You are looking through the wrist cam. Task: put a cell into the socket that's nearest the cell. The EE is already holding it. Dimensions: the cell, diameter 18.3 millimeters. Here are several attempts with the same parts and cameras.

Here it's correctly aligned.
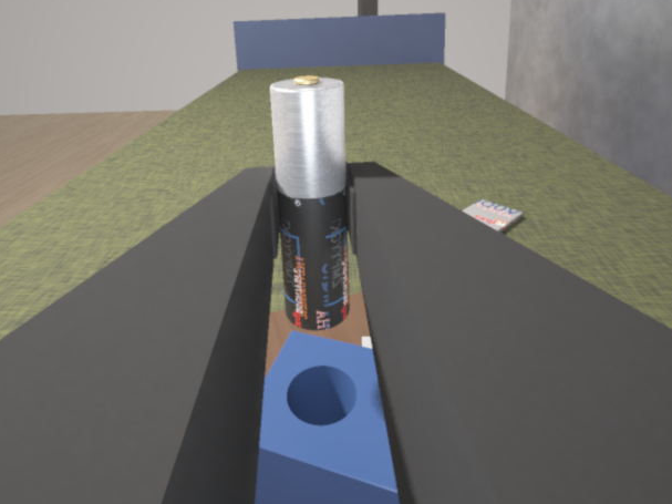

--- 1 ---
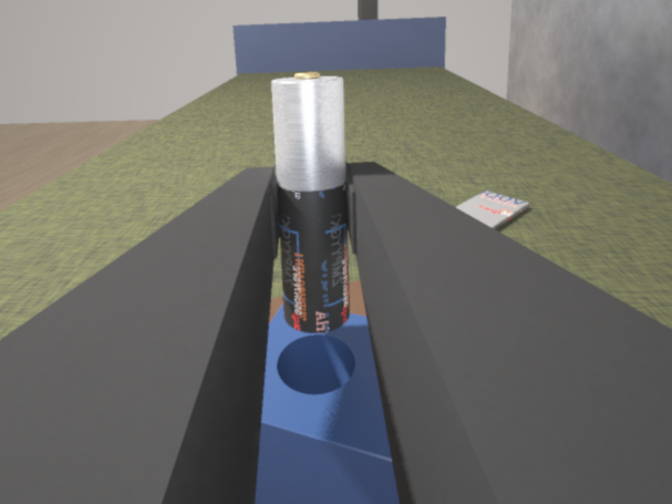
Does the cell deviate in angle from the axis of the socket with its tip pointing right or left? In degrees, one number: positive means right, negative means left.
0

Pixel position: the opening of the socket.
(316, 362)

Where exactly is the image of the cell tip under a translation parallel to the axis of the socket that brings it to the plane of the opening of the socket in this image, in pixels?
(318, 346)
